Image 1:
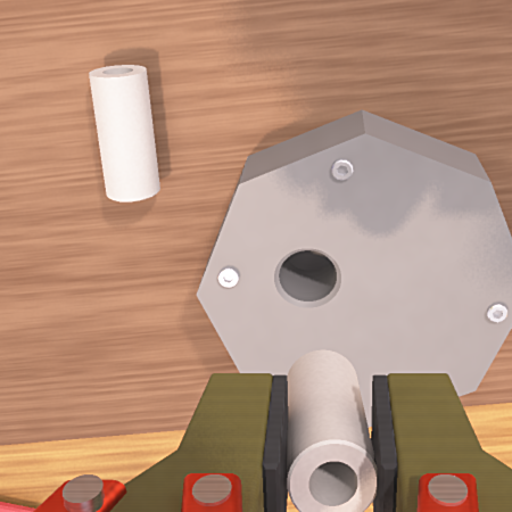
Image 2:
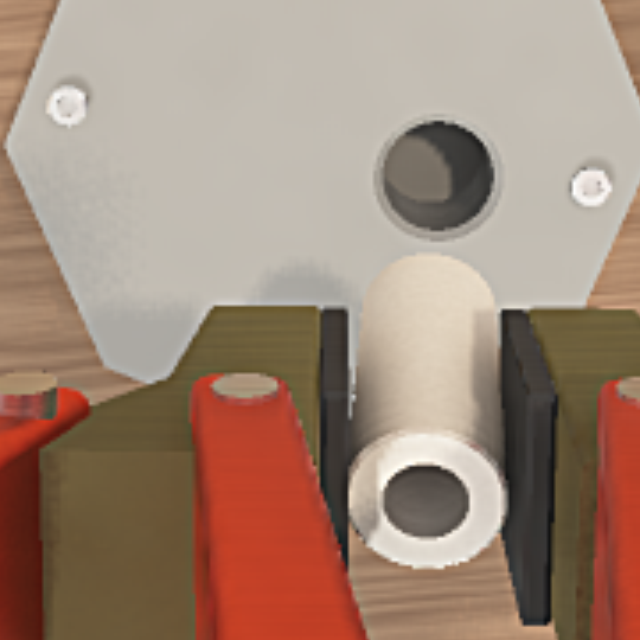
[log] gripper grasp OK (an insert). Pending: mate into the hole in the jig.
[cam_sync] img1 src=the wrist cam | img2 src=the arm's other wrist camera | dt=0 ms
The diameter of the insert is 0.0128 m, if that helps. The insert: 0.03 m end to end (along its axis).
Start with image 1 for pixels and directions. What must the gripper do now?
Swing the insert's rear end 3° left and 11° farther from the camera, pivoting on its tip. Move the insert 4 mm left and 4 mm farther from the camera. Then guide it straight in.

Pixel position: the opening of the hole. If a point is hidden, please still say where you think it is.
(307, 278)

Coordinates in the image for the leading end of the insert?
(321, 383)

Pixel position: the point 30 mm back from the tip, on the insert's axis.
(333, 483)

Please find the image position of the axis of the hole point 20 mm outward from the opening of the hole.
(305, 325)

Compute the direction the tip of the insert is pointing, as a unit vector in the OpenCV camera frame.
[-0.06, -0.17, 0.98]

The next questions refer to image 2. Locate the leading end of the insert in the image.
(429, 314)

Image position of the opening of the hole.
(438, 178)

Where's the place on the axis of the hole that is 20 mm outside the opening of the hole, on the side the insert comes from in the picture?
(450, 217)

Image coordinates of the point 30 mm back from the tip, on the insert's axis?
(425, 500)

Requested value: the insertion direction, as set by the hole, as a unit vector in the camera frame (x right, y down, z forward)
[0.01, -0.15, 0.99]

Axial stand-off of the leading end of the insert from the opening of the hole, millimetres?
44 mm

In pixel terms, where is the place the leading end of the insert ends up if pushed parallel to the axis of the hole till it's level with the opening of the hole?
(407, 205)

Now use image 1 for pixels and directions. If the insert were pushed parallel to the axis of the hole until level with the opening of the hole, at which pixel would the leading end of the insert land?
(323, 265)

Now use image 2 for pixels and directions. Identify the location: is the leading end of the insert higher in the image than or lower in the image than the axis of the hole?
lower

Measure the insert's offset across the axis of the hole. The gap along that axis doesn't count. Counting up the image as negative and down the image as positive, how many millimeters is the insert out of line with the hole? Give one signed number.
+3 mm
